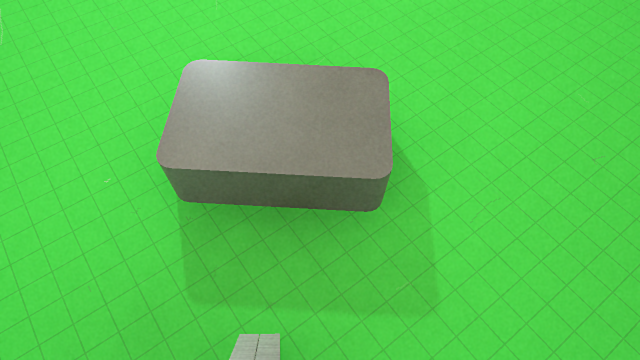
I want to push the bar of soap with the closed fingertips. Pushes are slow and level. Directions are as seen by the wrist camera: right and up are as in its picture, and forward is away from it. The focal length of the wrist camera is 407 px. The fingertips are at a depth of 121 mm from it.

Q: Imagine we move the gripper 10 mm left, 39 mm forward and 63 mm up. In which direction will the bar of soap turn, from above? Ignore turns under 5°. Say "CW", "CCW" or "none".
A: CW

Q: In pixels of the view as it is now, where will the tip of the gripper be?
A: [249, 150]
